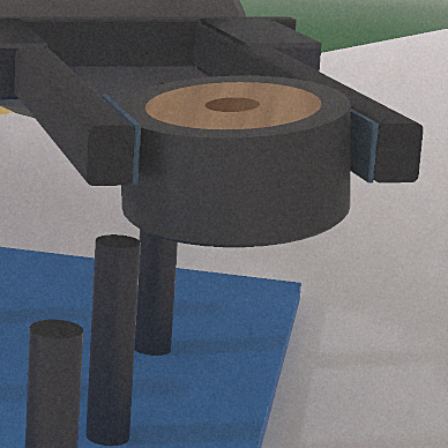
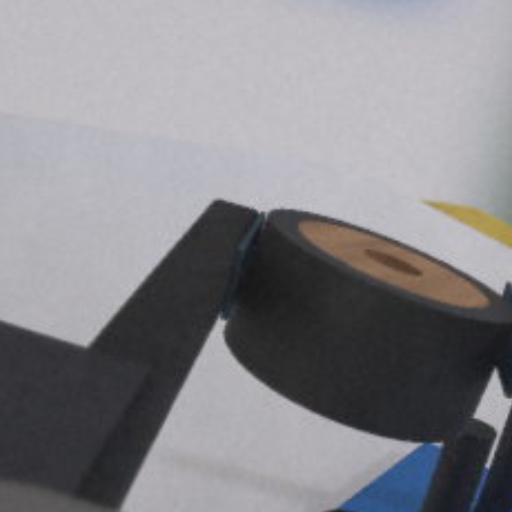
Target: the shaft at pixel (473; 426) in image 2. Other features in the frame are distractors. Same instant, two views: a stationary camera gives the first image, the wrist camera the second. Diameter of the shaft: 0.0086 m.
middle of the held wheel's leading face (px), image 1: [234, 208]
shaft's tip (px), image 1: [117, 241]
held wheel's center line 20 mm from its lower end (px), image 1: [232, 110]
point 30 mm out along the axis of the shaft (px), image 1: [126, 87]
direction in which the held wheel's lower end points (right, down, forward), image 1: [0.08, 0.95, 0.29]
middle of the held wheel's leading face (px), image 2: [345, 379]
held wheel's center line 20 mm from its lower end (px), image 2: [391, 269]
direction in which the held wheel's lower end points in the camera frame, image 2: [-0.38, 0.91, 0.15]
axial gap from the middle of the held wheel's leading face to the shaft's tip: 0.005 m
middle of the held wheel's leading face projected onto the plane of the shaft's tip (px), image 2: [338, 403]
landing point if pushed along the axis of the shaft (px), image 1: [232, 231]

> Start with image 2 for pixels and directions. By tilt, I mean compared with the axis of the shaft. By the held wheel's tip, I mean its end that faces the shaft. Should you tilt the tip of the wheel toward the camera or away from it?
away

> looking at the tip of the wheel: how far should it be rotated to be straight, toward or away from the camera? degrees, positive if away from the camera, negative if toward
+3°

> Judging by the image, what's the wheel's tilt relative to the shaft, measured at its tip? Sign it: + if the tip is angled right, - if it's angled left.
-6°

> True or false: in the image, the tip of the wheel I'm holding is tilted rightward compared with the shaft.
False

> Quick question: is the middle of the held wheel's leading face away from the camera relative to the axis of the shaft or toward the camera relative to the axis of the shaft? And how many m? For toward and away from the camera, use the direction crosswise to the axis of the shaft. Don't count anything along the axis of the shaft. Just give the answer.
toward, 0.009 m

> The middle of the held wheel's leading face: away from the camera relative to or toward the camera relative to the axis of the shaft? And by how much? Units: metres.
toward, 0.009 m

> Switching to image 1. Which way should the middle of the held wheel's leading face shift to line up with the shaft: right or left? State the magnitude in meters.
left, 0.022 m
